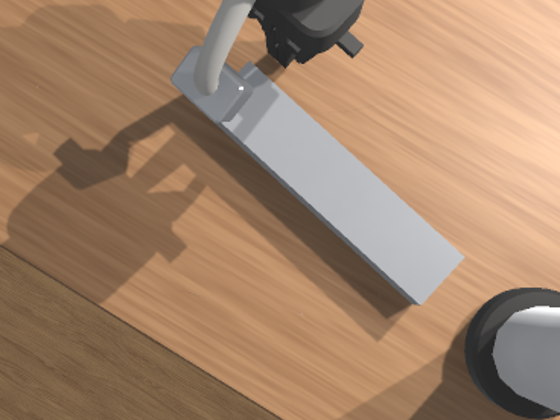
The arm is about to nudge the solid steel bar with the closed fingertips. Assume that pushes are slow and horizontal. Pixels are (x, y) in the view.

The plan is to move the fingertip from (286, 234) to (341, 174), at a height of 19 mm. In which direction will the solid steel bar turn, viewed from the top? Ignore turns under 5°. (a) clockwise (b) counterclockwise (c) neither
c
